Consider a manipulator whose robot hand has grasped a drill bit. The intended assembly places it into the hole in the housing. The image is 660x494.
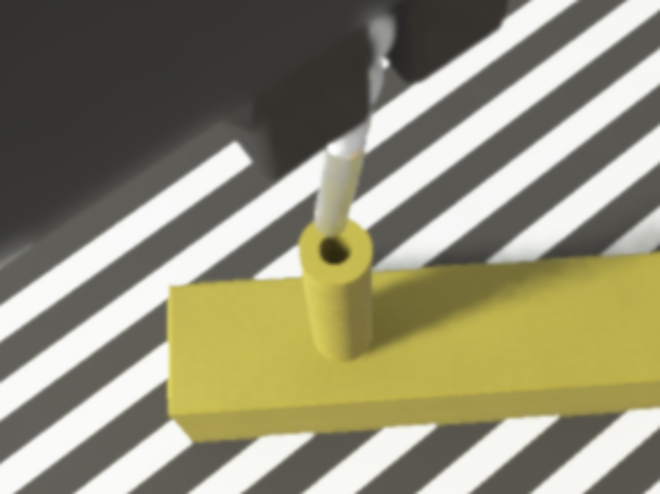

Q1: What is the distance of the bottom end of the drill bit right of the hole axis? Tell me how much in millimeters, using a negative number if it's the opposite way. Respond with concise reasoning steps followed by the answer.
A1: Leading end at (330, 221), hole at (334, 249)
Gap along the axis ≈ 6.4 mm
Pushed straight in, it lands at (332, 240)
Its miss has a component of 1.3 px left
Scale that way ≈ 8.26 px/mm
Offset = 1.3 / 8.26 = 0.2 mm
=> -0.2
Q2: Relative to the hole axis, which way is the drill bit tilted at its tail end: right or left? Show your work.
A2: Leading end at (330, 221)
20 mm back along its center line: (341, 167)
If it were straight, that would be at (323, 148)
The difference has a component of 15.8 px right
At about 10.12 px/mm, that's 15.8 / 10.12 = 1.6 mm
Its tail end leans asin(1.6 / 20) = 5° that way, so its leading end points left
=> Right
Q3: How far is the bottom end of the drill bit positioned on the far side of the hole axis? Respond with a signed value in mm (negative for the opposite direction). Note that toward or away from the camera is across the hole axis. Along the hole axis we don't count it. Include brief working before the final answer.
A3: Leading end at (330, 221), hole at (334, 249)
Gap along the axis ≈ 6.4 mm
Pushed straight in, it lands at (332, 240)
Its miss has a component of 9.2 px away from the camera
Scale that way ≈ 7.75 px/mm
Offset = 9.2 / 7.75 = 1.2 mm
=> 1.2
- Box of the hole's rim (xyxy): [318, 234, 351, 265]
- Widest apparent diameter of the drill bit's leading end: 33 px
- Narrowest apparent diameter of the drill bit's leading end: 31 px
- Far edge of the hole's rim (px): (333, 234)
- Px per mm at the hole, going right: 8.3
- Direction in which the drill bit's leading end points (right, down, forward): [-0.09, 0.27, 0.96]
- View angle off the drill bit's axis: 16°
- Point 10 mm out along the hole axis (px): (332, 219)
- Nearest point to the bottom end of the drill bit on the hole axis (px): (333, 230)
